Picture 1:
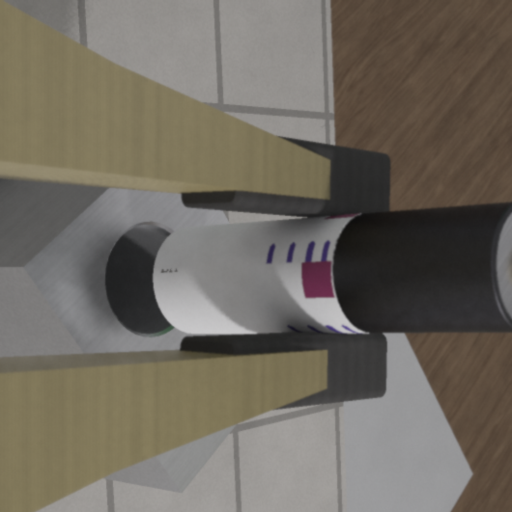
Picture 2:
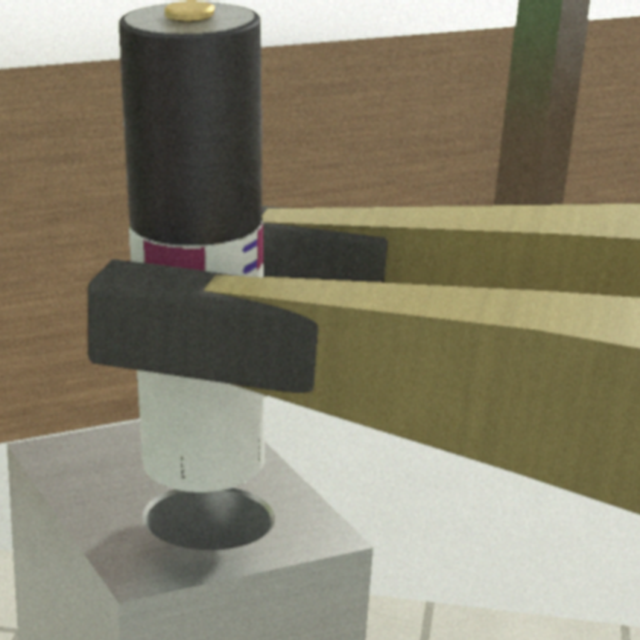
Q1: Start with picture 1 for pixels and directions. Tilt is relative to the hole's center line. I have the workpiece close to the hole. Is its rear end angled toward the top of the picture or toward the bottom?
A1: Top

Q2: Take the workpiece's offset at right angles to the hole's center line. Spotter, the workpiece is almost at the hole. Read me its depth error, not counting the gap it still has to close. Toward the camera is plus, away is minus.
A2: -1 mm

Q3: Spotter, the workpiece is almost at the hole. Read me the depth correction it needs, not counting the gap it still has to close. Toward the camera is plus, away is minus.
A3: +1 mm

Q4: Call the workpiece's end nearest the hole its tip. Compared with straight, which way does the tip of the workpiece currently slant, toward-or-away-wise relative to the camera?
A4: Toward the camera
